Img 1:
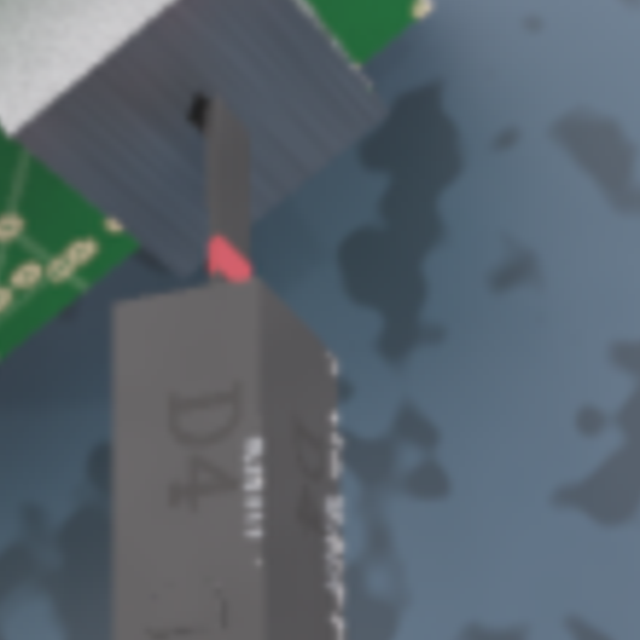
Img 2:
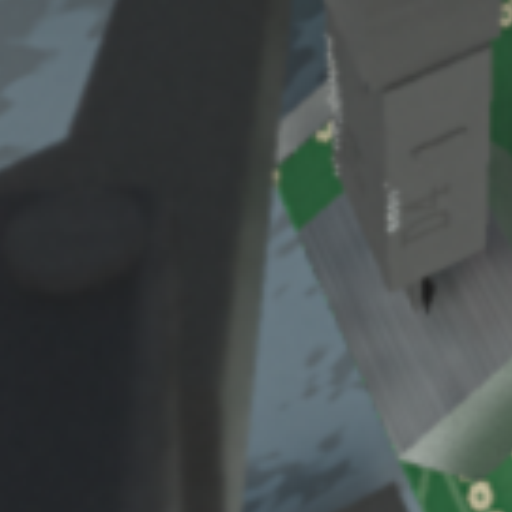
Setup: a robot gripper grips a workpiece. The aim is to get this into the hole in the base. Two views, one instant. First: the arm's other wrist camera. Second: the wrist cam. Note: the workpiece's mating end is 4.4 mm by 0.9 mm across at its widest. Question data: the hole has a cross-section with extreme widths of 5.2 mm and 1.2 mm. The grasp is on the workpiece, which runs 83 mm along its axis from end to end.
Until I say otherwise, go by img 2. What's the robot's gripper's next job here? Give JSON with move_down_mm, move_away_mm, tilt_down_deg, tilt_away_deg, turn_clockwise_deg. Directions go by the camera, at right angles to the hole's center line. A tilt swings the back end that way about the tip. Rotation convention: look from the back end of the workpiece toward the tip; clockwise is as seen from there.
{"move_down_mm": -1.2, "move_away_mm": 0.0, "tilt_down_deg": 24, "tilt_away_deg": 20, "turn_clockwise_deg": -2}
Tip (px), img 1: (225, 113)
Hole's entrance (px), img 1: (211, 122)
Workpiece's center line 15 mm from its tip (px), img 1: (228, 371)
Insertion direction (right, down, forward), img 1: [-0.51, -0.74, 0.44]
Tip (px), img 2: (409, 289)
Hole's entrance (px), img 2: (418, 275)
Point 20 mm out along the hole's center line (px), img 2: (289, 218)
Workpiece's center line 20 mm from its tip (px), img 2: (407, 153)
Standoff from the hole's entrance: 0.6 mm
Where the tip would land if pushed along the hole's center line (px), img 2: (413, 291)
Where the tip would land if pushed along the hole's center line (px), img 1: (219, 105)
